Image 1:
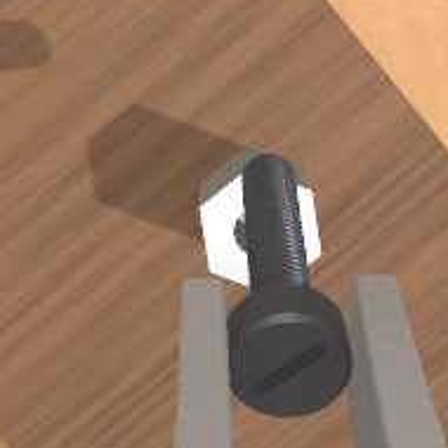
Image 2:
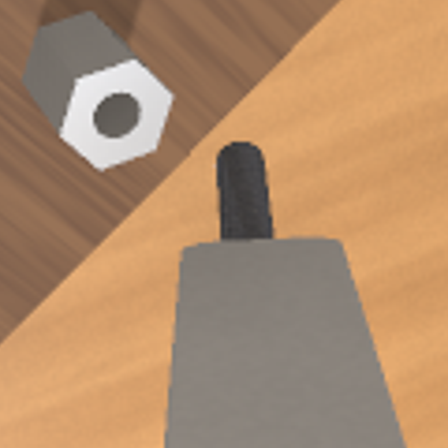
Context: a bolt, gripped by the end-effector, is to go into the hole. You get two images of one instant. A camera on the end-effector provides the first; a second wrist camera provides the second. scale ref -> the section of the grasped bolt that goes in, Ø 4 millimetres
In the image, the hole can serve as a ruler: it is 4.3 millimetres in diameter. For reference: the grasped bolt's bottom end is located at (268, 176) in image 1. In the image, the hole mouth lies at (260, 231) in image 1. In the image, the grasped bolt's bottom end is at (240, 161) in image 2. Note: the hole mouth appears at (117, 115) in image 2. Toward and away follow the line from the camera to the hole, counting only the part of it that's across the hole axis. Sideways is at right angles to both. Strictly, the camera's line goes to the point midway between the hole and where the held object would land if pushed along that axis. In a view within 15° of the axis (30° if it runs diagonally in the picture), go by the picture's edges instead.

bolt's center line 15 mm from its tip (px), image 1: (280, 292)
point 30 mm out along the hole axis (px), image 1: (275, 324)
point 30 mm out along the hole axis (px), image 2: (263, 293)
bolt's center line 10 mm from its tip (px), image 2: (246, 228)
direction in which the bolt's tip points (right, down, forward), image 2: [0.00, -0.40, 0.91]
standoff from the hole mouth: 12 mm
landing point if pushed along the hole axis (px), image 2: (186, 103)
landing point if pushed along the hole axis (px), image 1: (262, 153)

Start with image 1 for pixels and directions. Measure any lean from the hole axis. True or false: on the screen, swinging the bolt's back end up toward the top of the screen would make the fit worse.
False

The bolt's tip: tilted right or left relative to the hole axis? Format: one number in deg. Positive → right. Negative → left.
-1

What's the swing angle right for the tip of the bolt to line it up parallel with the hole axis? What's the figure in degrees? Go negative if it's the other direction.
+1

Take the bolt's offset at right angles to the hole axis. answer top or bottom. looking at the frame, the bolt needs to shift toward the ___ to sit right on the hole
bottom

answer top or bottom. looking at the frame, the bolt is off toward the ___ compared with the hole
top
